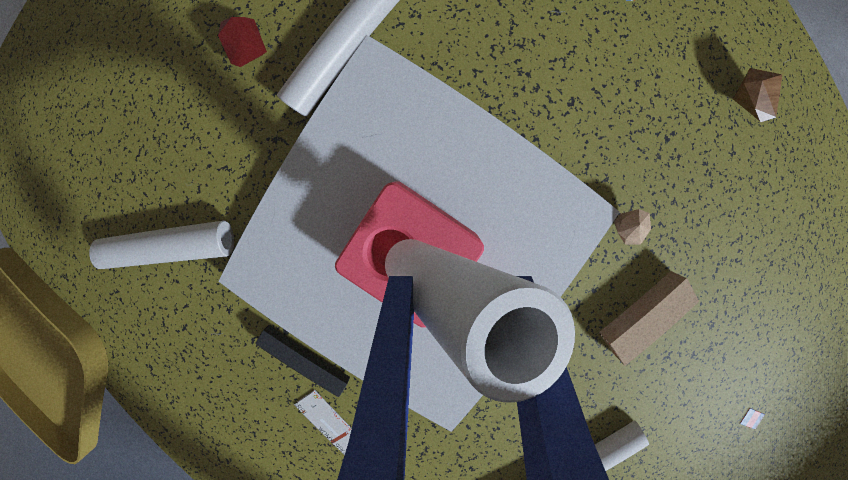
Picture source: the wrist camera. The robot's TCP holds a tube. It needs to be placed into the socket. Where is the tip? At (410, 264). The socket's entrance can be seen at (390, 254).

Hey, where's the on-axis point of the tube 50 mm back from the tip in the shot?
(435, 283)
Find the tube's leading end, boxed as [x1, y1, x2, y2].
[385, 239, 434, 289]
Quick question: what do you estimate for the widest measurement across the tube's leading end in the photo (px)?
51 px
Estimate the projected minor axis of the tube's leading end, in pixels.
49 px
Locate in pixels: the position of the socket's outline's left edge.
(366, 254)
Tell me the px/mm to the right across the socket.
2.0
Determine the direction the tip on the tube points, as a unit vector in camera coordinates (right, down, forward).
[-0.20, -0.07, 0.98]
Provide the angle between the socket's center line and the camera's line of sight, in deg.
13 deg
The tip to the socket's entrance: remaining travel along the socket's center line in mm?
Hard to tell when looking along the axis: about 21 to 43 mm. A look from the side would settle it.
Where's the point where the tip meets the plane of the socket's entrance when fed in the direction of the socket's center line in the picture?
(413, 253)
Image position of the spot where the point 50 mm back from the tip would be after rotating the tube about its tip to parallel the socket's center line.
(400, 298)
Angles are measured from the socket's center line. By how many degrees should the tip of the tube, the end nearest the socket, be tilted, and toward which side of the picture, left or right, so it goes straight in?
13° to the right
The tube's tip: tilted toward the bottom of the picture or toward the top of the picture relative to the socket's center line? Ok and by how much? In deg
Down, 5 deg
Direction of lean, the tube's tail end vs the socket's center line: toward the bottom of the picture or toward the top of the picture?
Up
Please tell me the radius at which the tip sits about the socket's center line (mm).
12 mm
